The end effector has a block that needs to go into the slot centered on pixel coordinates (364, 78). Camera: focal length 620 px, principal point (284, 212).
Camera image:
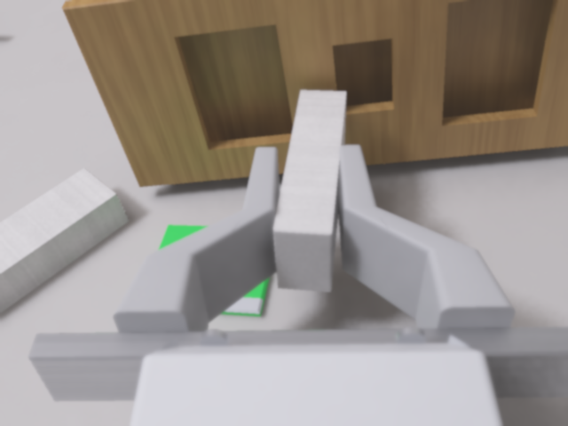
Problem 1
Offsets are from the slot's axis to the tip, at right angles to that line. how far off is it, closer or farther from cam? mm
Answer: farther, 9.4 mm
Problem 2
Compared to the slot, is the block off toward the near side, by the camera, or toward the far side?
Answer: Toward the far side, 9.4 mm.
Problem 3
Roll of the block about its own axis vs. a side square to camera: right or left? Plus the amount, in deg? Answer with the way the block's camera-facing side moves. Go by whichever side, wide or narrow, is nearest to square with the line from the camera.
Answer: 6.6° left
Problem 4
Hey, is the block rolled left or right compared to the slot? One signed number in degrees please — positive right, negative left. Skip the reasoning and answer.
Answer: +5.6
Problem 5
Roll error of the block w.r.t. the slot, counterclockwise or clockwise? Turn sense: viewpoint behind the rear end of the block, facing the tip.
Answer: Clockwise
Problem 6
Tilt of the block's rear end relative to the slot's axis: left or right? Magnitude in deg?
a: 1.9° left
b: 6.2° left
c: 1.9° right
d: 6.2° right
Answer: b
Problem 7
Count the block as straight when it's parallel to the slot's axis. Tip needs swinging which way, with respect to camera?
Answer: Toward the camera.
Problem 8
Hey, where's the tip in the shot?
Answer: (323, 119)
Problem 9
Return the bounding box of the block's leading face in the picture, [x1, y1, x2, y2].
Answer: [300, 89, 346, 148]
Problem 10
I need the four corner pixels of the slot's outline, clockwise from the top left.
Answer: (332, 45), (392, 38), (394, 109), (339, 115)
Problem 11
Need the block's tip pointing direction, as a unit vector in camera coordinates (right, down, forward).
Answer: [0.13, -0.69, 0.71]
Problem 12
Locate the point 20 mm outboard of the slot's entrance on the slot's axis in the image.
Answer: (370, 124)
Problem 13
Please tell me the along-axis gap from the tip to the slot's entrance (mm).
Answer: 4.3
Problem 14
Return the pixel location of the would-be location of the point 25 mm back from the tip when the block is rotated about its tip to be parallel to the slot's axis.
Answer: (326, 180)
